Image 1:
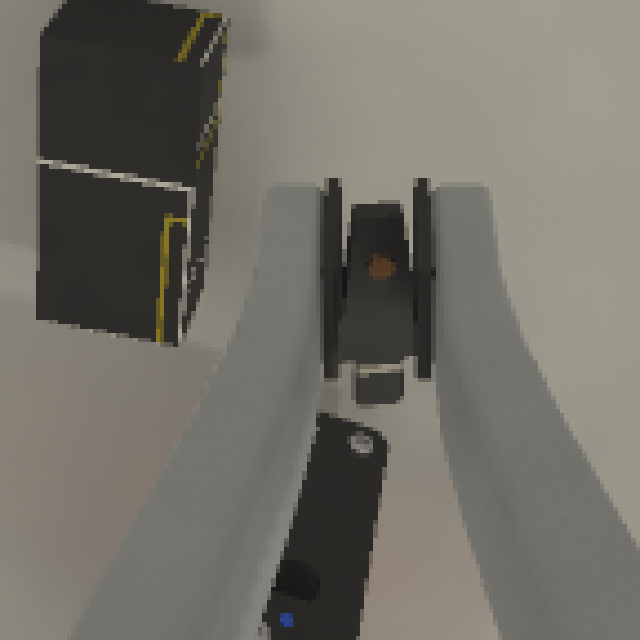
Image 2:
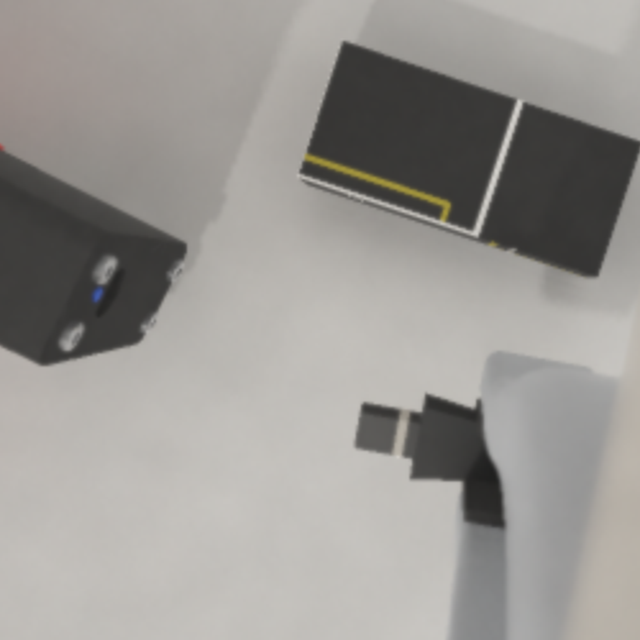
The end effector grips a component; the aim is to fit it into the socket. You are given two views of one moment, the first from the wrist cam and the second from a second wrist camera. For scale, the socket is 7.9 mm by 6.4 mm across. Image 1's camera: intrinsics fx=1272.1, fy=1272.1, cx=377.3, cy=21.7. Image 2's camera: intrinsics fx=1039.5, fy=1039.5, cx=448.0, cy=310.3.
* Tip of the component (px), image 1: (378, 395)
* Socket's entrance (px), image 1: (294, 582)
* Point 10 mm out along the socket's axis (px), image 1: (311, 540)
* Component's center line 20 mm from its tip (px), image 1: (378, 279)
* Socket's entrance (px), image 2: (110, 293)
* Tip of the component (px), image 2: (358, 425)
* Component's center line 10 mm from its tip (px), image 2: (424, 437)
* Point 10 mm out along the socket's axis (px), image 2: (172, 324)
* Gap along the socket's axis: 40.7 mm
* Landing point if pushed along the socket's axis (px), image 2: (108, 300)
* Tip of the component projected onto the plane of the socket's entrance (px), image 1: (303, 581)
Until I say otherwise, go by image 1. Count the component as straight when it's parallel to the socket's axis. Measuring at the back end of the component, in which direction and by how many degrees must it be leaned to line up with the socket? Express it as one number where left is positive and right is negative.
-16°
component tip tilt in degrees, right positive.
16
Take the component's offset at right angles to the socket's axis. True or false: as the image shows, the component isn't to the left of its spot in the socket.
True
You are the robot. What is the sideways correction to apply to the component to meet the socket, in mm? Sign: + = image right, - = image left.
-1.1 mm
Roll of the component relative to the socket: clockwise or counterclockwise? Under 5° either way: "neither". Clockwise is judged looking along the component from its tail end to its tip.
Counterclockwise
